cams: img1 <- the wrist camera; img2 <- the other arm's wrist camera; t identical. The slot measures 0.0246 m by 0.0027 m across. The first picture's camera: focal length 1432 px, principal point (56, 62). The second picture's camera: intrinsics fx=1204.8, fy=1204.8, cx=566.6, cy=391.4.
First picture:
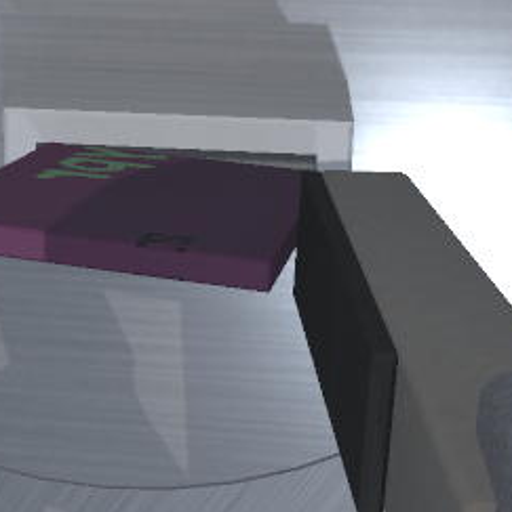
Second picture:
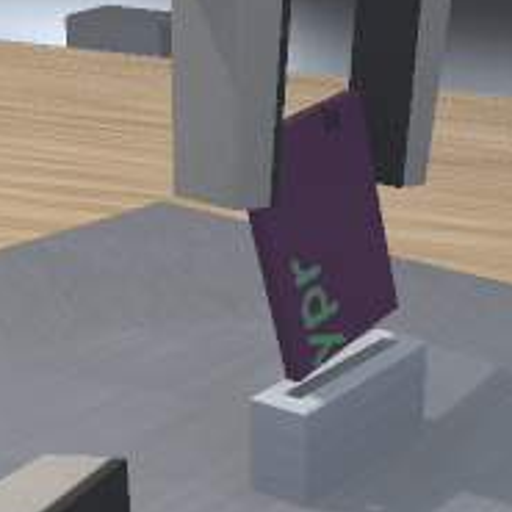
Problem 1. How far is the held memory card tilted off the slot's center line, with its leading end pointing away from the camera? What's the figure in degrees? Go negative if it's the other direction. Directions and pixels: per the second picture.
2

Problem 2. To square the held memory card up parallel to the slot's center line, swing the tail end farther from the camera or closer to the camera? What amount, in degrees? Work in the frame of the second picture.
2° farther
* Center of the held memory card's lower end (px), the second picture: (345, 342)
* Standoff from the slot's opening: 3.0 mm
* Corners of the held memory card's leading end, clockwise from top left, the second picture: (287, 381), (386, 306), (398, 307), (300, 383)
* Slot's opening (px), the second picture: (344, 366)

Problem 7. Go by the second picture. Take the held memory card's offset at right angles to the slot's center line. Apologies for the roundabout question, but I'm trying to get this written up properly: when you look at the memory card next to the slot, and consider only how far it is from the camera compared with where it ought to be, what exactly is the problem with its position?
It's too far from the camera

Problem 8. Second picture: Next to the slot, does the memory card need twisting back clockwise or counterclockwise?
counterclockwise

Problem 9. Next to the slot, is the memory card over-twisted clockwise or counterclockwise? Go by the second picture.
clockwise
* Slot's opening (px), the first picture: (174, 163)

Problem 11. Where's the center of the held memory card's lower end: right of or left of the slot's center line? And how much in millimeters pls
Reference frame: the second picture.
0.1 mm right
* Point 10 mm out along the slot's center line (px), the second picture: (346, 298)
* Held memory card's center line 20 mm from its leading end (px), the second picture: (317, 205)
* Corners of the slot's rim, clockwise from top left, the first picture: (35, 142), (317, 154), (316, 184), (36, 171)
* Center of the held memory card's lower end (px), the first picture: (184, 168)
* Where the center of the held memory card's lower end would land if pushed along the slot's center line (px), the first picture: (187, 157)
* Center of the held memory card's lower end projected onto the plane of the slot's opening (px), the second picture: (345, 362)
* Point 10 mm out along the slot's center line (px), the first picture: (165, 202)

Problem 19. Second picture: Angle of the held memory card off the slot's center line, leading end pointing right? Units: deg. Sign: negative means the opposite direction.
12
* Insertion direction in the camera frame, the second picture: [-0.09, 0.91, 0.40]
